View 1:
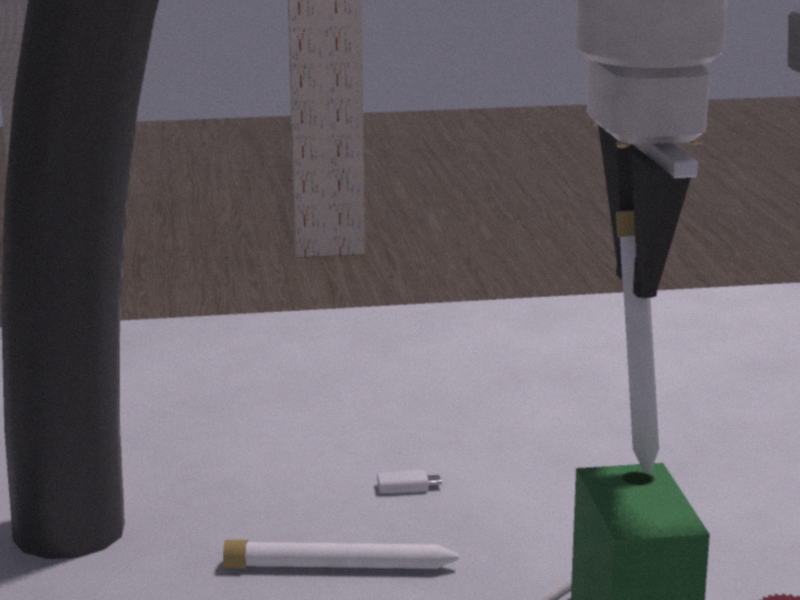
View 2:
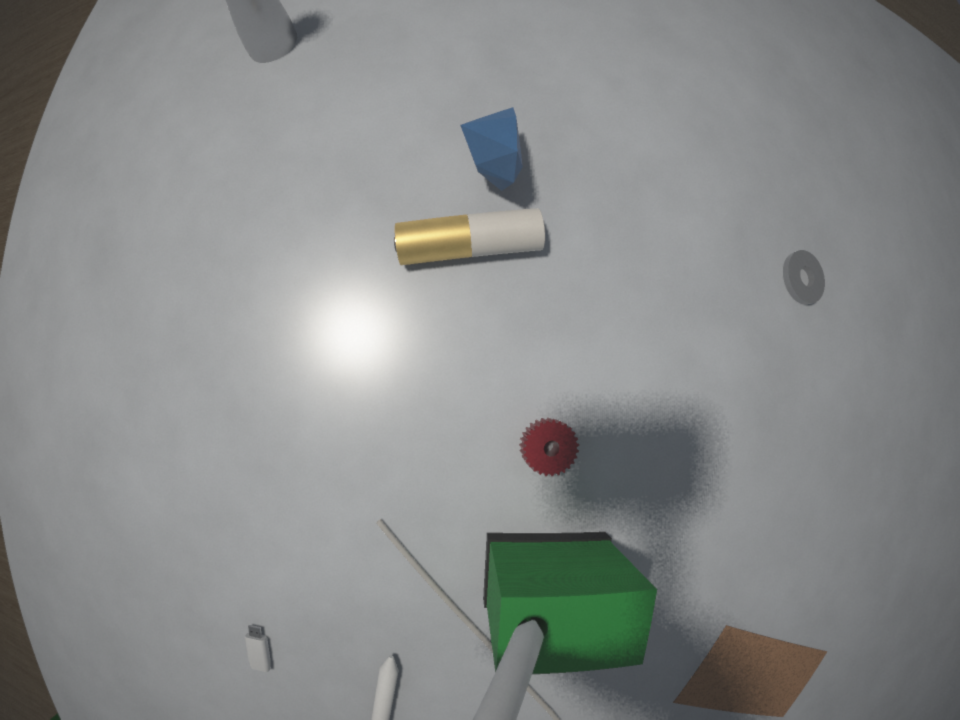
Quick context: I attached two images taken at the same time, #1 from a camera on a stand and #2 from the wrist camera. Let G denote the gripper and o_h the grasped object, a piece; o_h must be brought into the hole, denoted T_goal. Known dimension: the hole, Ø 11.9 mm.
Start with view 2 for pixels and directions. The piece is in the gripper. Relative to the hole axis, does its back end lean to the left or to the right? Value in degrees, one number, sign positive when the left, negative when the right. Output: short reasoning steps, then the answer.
Tip at (533, 623)
50 mm back along its center line: (499, 708)
If it were straight, that would be at (560, 709)
The difference has a component of 58.3 px to the left
At about 3.78 px/mm, that's 58.3 / 3.78 = 15.4 mm
Its back end leans asin(15.4 / 50) = 18° that way, so its tip points to the right
Answer: 18
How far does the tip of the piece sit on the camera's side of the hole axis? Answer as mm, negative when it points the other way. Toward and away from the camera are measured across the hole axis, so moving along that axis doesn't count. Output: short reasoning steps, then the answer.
View 2: tip at (533, 623), hole at (532, 630)
View 1: tip at (647, 472), hole at (636, 478)
Let g be the gap along the axis, d the offset away from view 2's camera, and s the offset to the right in view 2
s ≈ 1.1 mm
In view 2 it looks -2.4 mm out along the axis: 0.54 g + 0.84 d = -2.4
In view 1 it looks 2.4 mm out along the axis: 0.9 g - 0.26 d - 0.36 s = 2.4
Solving: g = 1.9 mm, d = -4.1 mm
Answer: 4.1
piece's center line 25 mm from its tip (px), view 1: (643, 409)
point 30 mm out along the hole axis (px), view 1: (640, 408)
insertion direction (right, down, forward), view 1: [0.00, 0.94, 0.34]
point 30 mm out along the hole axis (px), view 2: (546, 676)
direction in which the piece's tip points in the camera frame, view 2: [0.28, 0.05, 0.96]
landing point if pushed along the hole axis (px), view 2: (532, 620)
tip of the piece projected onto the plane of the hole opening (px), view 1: (647, 477)
